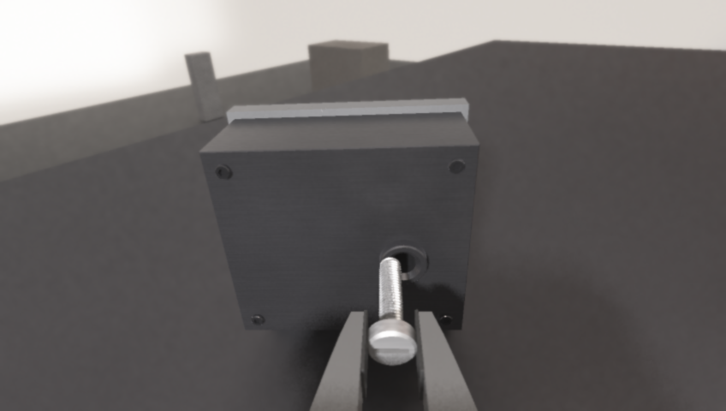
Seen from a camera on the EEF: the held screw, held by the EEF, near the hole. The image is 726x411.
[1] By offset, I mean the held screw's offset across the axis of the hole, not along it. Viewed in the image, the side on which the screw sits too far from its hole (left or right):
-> Left
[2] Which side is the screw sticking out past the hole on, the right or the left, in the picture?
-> left
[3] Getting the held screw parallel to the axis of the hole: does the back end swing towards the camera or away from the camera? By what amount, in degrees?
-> Towards, 4°
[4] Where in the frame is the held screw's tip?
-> [390, 265]
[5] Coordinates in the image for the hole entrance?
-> [403, 266]
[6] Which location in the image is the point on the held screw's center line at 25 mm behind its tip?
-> [391, 336]
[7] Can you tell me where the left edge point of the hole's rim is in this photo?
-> [390, 266]
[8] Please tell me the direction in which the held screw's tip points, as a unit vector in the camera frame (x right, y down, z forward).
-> [0.04, -0.54, 0.84]
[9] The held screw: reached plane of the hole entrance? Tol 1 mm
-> Yes
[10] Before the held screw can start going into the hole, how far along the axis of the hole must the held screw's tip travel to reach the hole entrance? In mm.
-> 0 mm
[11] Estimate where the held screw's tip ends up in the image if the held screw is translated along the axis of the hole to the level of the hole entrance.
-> [390, 264]
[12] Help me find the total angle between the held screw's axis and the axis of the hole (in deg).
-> 4°
